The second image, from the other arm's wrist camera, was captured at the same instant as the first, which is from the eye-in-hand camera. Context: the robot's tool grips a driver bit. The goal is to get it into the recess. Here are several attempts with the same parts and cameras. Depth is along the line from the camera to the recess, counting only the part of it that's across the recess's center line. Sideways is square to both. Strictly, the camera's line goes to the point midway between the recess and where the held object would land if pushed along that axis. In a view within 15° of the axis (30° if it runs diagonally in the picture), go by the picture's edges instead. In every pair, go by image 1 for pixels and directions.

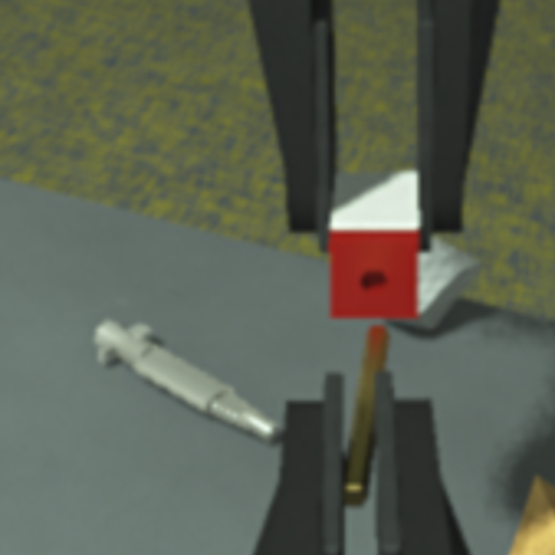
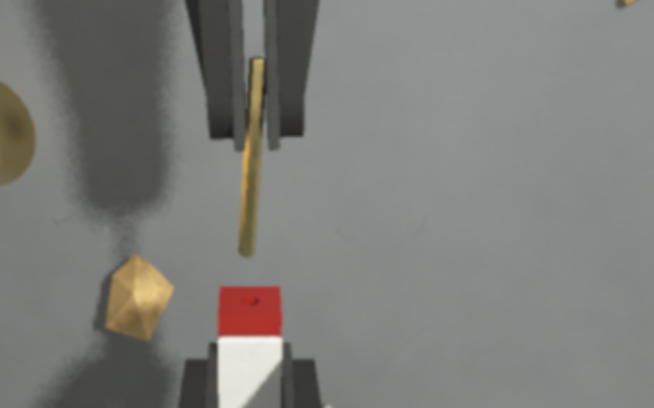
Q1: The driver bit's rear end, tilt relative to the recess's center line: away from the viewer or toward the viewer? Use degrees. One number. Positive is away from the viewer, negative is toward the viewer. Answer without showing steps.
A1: 0
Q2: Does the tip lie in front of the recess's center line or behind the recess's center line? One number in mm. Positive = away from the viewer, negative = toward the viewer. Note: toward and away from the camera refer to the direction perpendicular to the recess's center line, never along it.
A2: 4

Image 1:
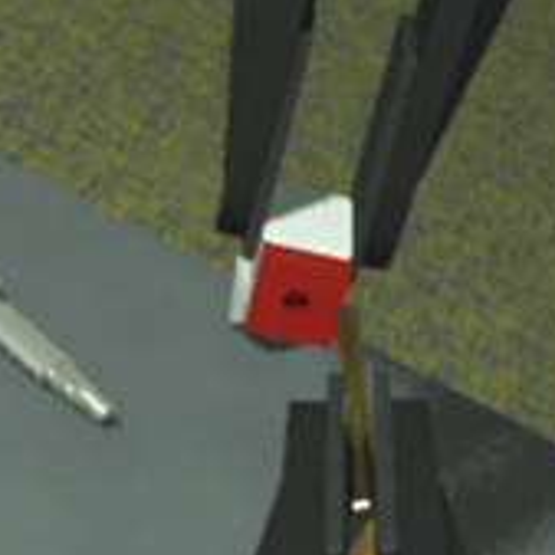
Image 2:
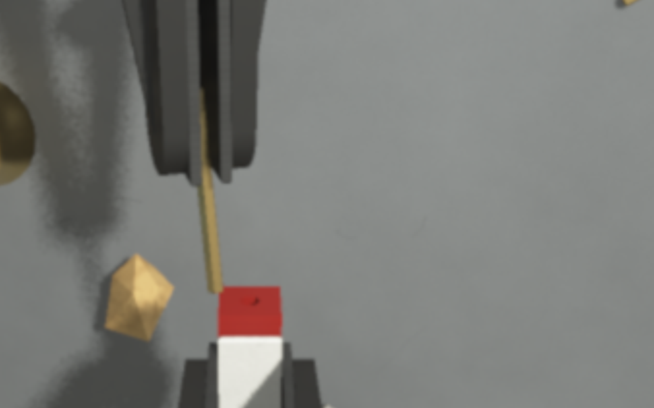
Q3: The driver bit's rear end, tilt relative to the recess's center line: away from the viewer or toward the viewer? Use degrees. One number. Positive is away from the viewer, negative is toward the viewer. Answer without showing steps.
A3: 8
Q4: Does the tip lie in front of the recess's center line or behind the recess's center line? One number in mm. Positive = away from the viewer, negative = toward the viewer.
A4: -1

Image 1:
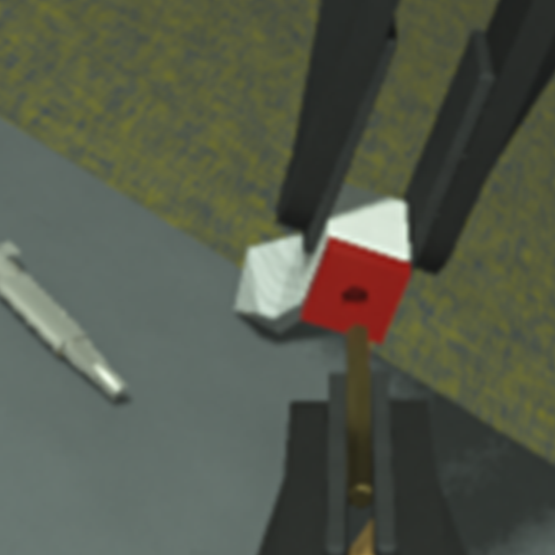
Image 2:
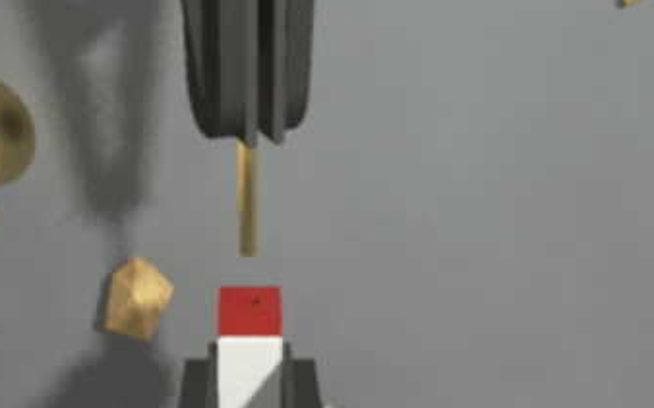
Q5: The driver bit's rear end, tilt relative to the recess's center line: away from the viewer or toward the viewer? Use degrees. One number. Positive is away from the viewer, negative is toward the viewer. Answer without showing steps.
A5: 0
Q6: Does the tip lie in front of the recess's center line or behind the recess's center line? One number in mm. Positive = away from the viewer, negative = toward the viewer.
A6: 0

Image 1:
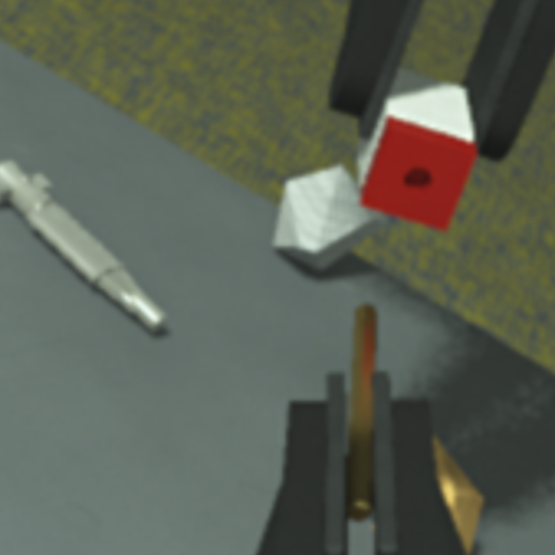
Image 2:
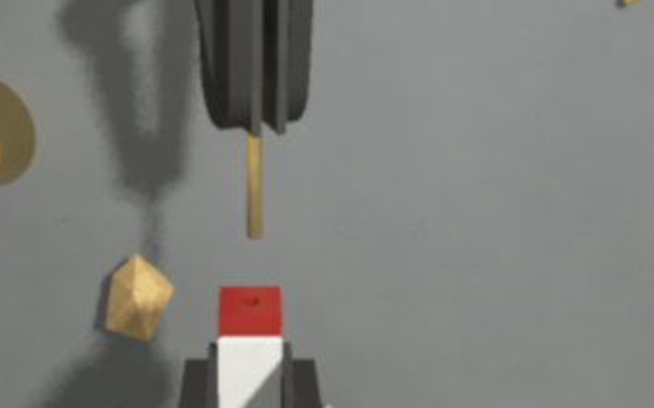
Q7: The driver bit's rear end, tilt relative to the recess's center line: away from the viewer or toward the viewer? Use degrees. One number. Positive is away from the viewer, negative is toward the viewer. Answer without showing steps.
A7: 8
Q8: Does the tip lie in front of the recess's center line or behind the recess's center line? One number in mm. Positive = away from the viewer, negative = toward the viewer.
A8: 18

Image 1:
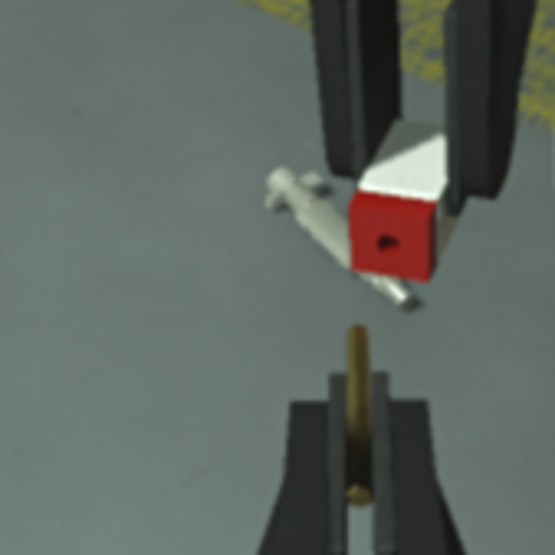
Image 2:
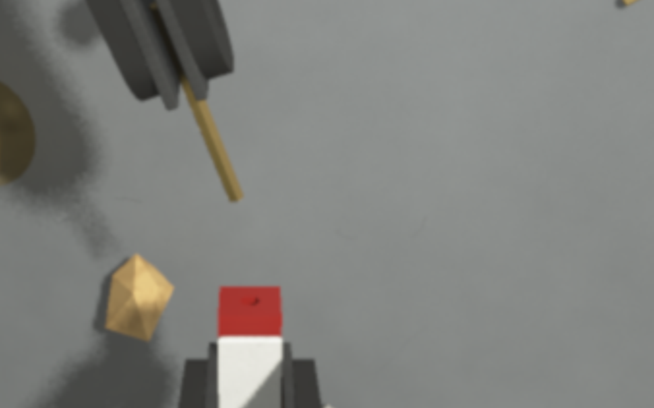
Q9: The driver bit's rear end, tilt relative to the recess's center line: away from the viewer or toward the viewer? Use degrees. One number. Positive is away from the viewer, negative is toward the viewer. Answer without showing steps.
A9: -17
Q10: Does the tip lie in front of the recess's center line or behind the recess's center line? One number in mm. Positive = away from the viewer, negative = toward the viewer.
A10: -2
